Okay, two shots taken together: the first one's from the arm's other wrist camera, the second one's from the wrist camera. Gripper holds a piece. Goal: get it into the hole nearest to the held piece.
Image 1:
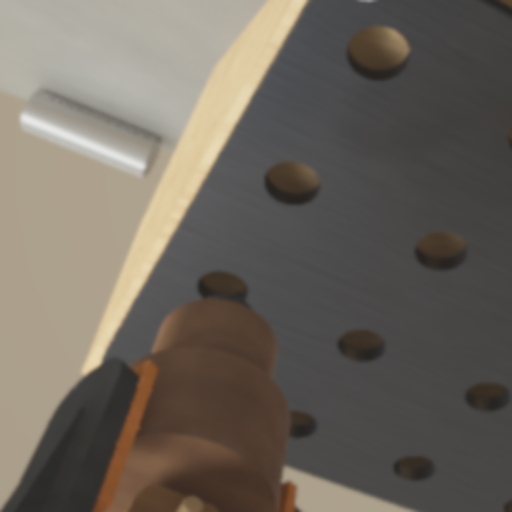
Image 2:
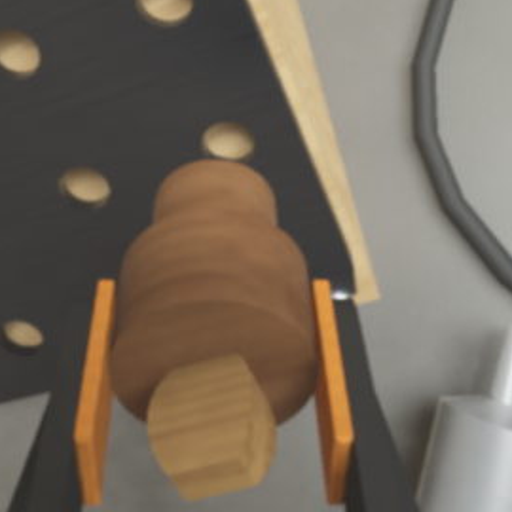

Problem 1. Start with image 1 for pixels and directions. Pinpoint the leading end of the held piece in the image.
(225, 317)
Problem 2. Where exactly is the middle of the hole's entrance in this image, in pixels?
(292, 184)
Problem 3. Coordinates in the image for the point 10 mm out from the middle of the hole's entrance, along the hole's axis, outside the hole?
(284, 223)
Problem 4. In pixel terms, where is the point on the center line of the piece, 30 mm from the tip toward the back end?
(183, 477)
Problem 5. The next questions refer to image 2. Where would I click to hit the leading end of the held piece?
(215, 179)
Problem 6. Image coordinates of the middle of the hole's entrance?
(228, 145)
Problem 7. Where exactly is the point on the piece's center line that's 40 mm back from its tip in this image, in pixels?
(212, 421)
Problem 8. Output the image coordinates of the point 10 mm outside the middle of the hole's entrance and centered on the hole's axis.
(223, 175)
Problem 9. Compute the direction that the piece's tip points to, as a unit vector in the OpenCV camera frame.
[0.01, -0.51, 0.86]
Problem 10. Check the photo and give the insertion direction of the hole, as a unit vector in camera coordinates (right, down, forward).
[0.10, -0.41, 0.91]
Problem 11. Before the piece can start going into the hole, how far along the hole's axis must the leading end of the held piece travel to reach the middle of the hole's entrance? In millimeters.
25 mm
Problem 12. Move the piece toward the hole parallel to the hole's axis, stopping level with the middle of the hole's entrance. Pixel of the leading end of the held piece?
(229, 101)
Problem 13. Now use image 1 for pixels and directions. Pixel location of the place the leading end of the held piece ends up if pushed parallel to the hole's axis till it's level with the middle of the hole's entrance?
(253, 207)
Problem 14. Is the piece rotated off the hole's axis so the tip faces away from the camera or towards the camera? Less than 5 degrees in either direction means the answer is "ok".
Away
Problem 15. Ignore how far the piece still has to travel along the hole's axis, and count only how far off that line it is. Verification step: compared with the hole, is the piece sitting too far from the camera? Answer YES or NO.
YES
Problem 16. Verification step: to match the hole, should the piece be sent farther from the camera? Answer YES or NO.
NO
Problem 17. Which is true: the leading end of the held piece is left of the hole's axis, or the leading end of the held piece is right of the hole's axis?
Left
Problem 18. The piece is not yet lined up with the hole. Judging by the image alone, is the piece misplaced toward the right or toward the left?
Toward the left
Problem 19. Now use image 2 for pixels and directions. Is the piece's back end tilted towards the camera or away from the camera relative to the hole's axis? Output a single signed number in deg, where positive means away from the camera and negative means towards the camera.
6
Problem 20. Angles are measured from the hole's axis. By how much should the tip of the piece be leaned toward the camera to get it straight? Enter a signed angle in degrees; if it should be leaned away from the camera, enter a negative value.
-6°
